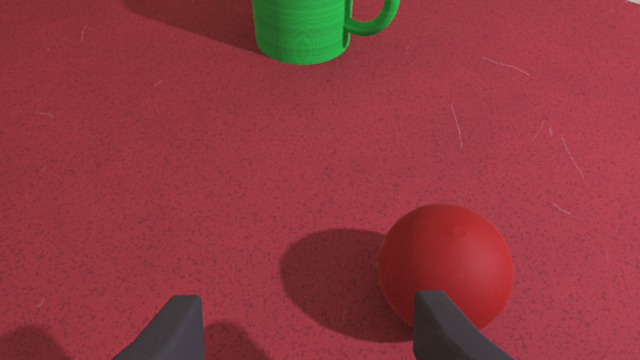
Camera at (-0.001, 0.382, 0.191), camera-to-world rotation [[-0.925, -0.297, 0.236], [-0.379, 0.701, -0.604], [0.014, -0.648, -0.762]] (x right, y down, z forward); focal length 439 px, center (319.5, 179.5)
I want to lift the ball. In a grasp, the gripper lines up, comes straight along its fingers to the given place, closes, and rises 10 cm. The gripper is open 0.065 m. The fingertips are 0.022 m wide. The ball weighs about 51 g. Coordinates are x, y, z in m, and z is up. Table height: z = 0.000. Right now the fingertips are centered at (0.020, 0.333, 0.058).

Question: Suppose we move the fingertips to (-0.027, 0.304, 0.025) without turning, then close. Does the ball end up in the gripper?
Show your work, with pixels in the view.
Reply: Open fingertips: (368, 340) and (537, 336)
Their height above the table: 0.025 m
Way in: clear.
The fingers overlap it by 0.005 m from their tips.
They only catch its edge, so the first finger pushes it aside.
Answer: No.

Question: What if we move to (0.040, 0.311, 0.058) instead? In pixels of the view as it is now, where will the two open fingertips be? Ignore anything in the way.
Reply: (190, 249) and (376, 246)
